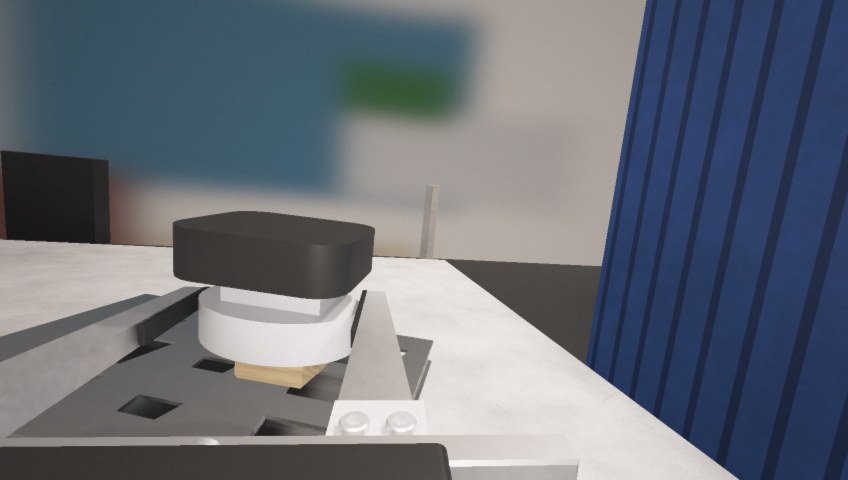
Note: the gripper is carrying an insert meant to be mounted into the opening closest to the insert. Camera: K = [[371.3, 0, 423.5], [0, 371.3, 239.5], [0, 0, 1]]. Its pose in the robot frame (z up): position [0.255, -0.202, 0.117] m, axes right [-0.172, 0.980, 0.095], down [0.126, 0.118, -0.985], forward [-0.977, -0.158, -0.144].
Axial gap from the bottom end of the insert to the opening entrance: 26.5 mm
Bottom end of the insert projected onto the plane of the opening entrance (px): x=276, y=435
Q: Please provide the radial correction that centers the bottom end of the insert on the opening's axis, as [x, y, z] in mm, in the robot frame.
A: [-0.1, 5.4, 0.0]
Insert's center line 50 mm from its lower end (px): x=284, y=243
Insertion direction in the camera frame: [-0.09, 0.99, 0.14]
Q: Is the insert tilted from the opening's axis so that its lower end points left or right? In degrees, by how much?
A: 0.0°
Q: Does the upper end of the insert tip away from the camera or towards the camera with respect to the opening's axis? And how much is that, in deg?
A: Towards, 2.4°
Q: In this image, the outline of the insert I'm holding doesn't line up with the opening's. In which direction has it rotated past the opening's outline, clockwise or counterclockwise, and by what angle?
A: Counterclockwise, 3.6°.
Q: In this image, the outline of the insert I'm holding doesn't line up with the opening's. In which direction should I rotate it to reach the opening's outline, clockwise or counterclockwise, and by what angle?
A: Clockwise, 3.6°.
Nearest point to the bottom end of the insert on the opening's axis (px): x=292, y=373
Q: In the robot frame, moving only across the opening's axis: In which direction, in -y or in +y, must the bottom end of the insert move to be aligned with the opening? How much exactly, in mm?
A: +y, 5.4 mm
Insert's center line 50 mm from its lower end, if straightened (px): x=284, y=241
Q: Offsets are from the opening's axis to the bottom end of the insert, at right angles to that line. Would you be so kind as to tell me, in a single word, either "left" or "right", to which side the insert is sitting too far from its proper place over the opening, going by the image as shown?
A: left
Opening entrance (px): x=289, y=437
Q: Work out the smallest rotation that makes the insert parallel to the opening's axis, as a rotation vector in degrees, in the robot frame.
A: [1, -2, 0]
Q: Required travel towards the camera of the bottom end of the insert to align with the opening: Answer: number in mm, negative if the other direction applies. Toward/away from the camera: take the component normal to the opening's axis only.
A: 2.5
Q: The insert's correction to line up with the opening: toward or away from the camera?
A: Toward
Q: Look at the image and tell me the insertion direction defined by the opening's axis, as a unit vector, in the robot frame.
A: [0.00, 0.00, -1.00]
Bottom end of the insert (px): x=279, y=371
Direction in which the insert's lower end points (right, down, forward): [-0.11, 0.98, 0.18]
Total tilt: 2.4°
